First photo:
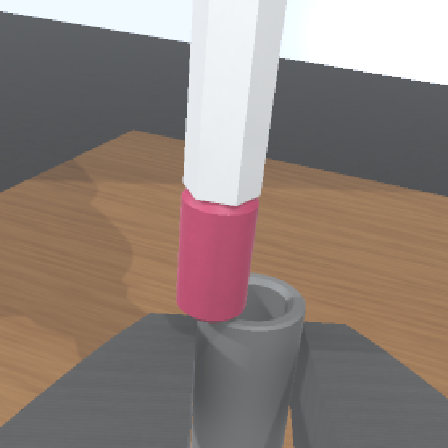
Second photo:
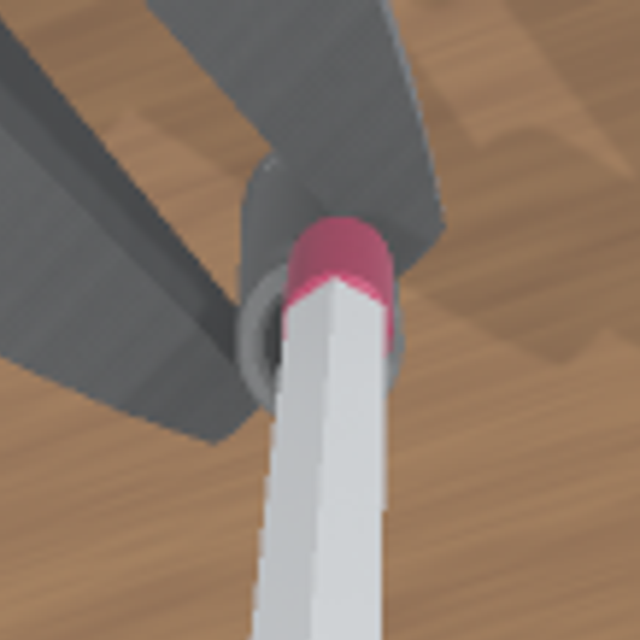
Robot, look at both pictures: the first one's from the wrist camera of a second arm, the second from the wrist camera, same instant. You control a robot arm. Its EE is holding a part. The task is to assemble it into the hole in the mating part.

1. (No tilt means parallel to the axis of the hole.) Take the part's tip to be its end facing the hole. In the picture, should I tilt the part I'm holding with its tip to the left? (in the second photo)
Yes

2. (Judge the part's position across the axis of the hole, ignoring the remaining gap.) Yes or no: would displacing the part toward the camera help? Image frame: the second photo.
No

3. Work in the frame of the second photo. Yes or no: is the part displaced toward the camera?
Yes

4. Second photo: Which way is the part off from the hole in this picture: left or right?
right

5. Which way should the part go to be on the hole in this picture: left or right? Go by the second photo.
left

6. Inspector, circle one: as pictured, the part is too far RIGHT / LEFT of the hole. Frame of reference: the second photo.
Right
